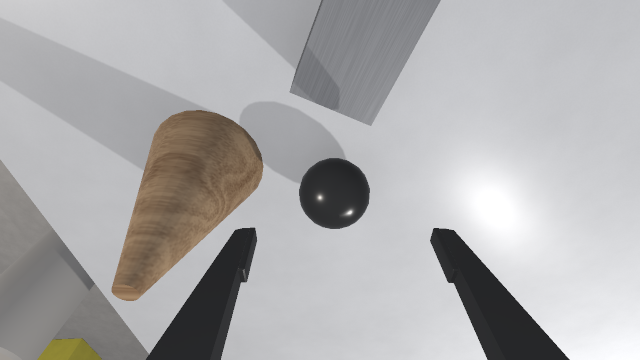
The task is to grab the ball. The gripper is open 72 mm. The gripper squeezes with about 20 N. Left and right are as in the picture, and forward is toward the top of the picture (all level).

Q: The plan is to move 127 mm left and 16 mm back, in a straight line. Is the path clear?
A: No.

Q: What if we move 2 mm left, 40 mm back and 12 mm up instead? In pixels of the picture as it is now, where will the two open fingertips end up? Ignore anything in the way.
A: [257, 316] and [415, 316]

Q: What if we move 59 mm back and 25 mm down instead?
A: [276, 276] and [397, 276]

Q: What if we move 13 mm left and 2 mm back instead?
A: [226, 236] and [400, 236]

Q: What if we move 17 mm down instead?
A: [263, 208] and [419, 208]
